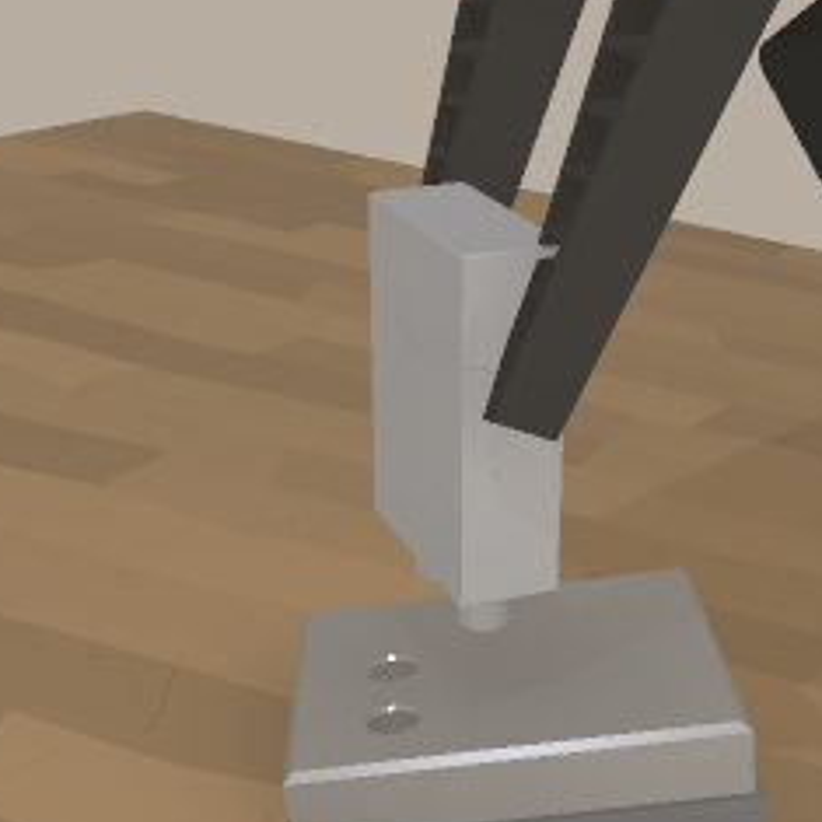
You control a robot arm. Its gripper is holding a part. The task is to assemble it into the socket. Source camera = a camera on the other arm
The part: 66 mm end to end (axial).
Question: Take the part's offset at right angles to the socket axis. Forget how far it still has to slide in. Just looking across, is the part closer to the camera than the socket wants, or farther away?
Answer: farther away
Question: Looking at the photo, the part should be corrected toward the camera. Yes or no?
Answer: Yes
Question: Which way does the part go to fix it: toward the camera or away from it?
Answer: Toward the camera, 4.9 mm.
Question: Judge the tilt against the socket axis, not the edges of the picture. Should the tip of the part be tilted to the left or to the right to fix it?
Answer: The tip should be tilted to the right.
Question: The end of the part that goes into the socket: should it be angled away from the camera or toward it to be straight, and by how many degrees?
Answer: Toward the camera, 4°
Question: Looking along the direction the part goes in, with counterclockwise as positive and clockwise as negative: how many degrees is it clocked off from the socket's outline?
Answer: 20°
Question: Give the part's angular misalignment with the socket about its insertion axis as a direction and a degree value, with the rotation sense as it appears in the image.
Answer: anticlockwise 20 deg
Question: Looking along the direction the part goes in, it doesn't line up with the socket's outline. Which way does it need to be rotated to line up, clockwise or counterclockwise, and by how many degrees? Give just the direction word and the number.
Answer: clockwise 20
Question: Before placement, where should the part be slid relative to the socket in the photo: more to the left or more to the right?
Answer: It should be slid more to the left.
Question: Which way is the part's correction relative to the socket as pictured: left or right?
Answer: Left
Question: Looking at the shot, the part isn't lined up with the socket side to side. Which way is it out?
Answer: Right
